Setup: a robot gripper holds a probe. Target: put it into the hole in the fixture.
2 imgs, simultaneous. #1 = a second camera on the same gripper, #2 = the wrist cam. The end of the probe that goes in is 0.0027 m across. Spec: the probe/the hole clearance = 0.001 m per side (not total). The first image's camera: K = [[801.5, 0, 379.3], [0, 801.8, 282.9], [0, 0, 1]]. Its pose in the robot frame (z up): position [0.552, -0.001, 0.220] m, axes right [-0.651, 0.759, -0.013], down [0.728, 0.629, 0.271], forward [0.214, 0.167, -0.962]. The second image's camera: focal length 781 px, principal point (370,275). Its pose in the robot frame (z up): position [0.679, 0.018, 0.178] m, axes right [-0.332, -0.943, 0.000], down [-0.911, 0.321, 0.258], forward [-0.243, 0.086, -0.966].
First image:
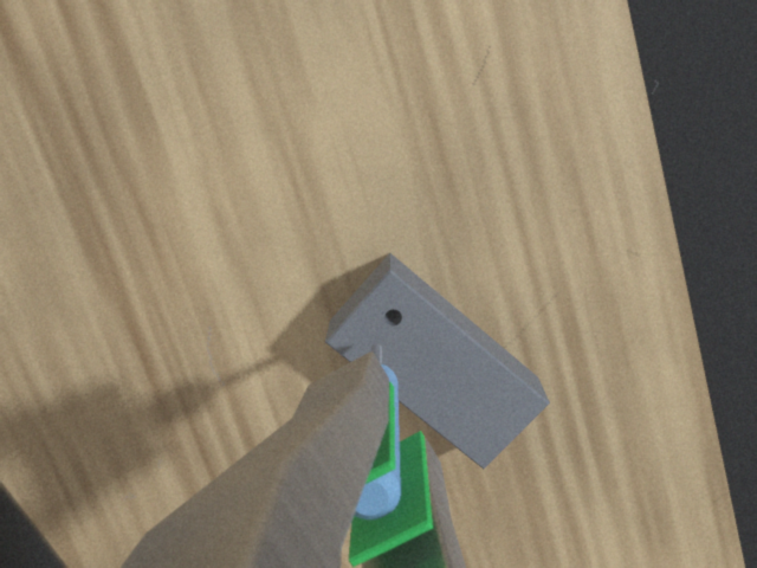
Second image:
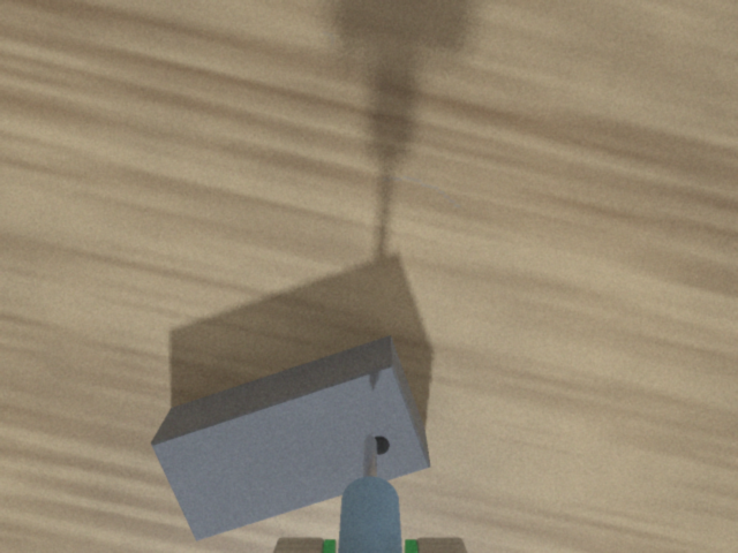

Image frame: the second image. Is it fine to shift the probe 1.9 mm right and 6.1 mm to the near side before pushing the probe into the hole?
No. That move goes the wrong way. Shift the probe 1.9 mm right and 6.1 mm to the far side. Then guide it straight in.
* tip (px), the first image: (376,343)
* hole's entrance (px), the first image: (393,317)
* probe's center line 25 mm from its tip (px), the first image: (374,381)
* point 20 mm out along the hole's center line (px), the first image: (393,343)
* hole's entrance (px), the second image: (379,445)
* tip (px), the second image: (370,433)
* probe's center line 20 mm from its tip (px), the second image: (370,481)
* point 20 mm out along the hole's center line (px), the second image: (380,492)
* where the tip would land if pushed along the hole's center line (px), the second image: (370,420)
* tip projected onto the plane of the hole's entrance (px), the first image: (377,334)
